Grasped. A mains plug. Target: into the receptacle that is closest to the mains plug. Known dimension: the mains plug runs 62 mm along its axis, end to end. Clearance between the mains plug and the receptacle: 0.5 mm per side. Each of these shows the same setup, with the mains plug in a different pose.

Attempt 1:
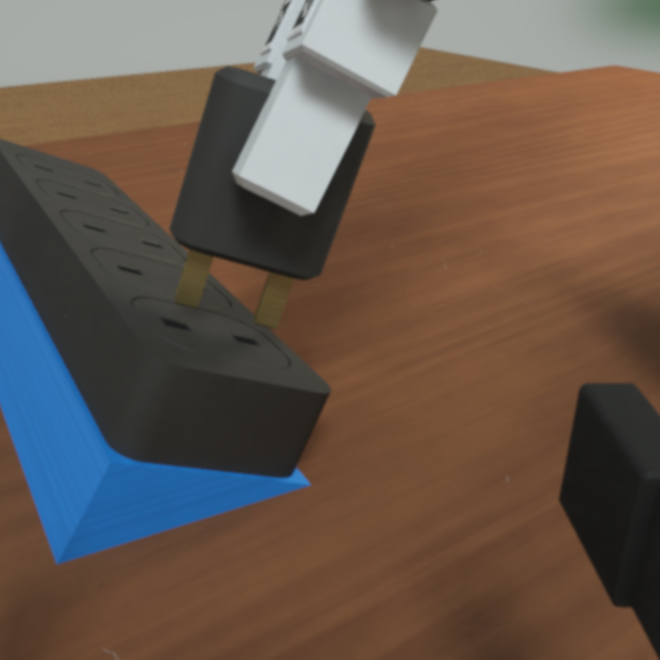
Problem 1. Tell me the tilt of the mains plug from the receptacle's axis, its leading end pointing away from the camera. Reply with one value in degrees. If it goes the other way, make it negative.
7

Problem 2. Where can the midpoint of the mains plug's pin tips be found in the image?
(225, 314)

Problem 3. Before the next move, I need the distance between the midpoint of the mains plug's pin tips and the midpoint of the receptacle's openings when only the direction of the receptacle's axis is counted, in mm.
5

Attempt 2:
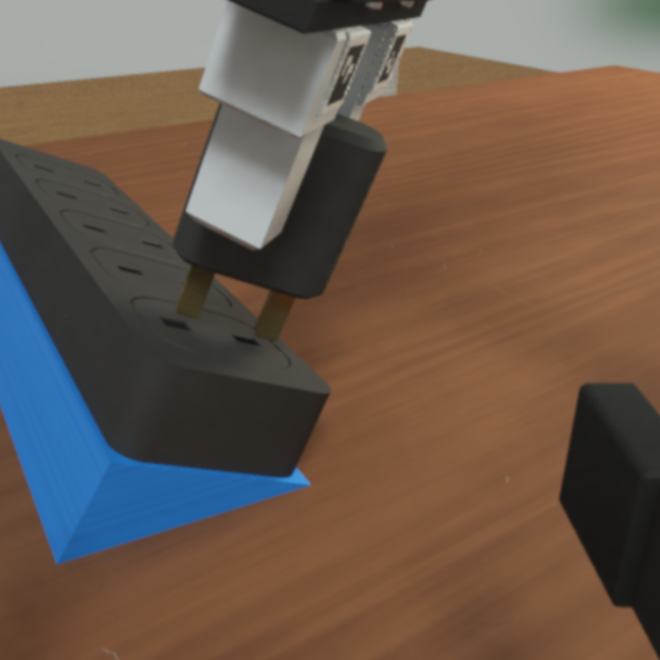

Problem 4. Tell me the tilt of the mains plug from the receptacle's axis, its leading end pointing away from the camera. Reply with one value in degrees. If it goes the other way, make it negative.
13

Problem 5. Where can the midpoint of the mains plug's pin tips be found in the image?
(226, 324)

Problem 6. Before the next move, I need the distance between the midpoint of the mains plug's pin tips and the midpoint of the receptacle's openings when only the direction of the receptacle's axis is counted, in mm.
3

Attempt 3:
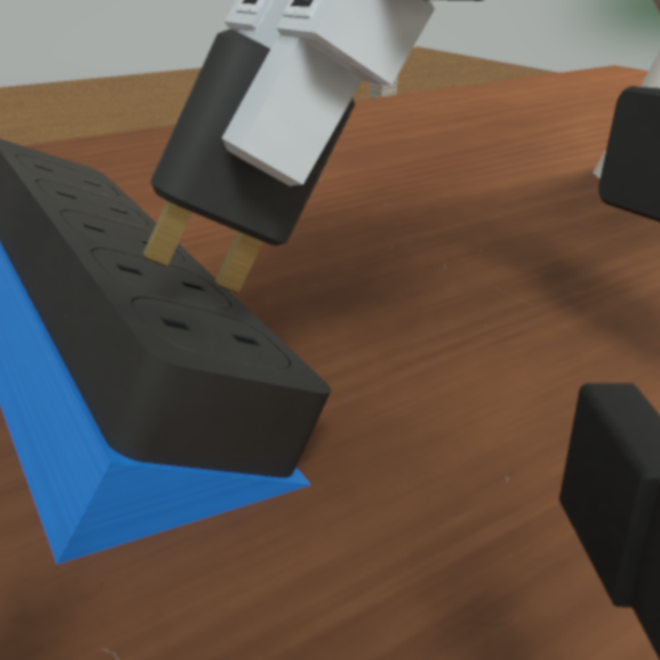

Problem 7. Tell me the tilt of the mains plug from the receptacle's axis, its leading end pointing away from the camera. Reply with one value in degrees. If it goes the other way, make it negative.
-2

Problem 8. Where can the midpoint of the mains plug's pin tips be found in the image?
(191, 274)

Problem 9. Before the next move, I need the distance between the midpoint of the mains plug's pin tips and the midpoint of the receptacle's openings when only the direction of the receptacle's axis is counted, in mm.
11

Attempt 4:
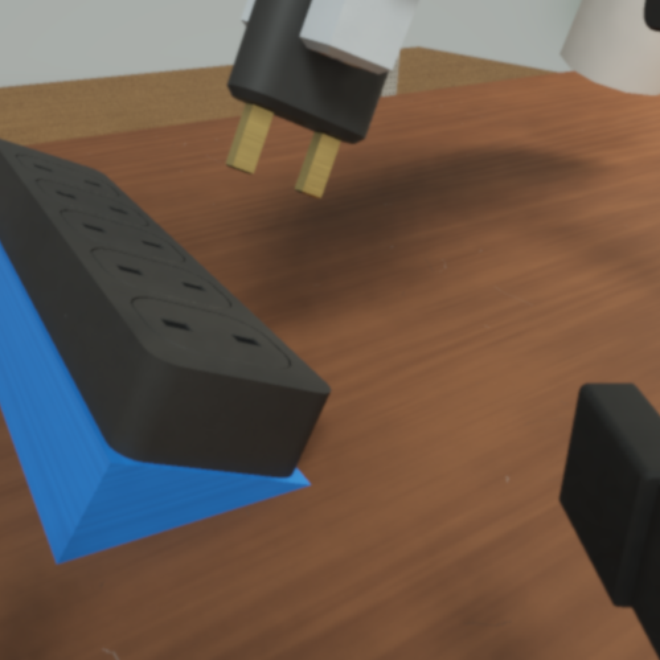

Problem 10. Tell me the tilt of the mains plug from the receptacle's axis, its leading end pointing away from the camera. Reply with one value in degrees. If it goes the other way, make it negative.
-6

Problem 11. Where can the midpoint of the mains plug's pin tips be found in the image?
(273, 183)

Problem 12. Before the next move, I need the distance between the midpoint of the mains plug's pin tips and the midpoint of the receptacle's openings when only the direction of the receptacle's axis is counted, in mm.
43

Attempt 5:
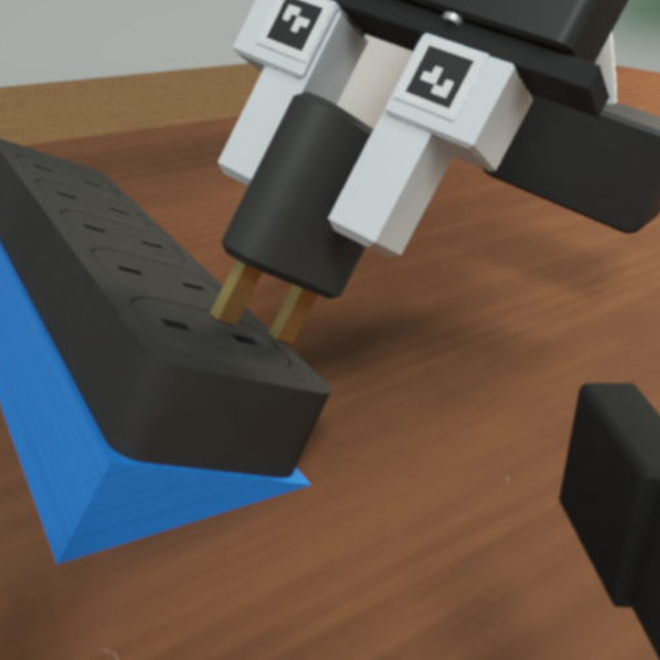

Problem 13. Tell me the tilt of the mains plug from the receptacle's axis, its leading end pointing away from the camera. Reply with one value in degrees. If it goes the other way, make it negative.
-6

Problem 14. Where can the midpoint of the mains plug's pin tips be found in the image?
(251, 331)

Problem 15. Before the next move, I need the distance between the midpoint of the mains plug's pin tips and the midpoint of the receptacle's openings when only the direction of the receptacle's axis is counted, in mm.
4

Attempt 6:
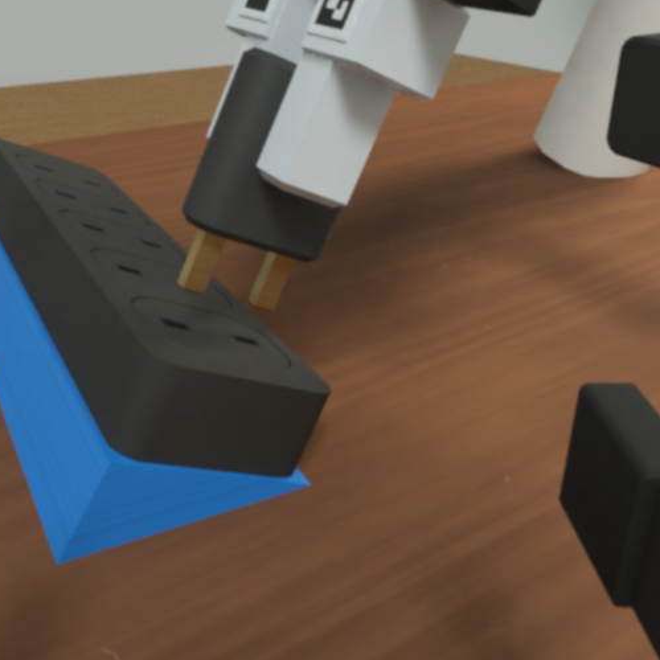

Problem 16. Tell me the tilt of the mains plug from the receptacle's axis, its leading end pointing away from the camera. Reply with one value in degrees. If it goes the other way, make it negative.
0

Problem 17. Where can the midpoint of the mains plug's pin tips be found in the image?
(225, 298)

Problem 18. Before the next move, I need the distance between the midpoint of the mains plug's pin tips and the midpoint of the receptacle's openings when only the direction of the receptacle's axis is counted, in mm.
10
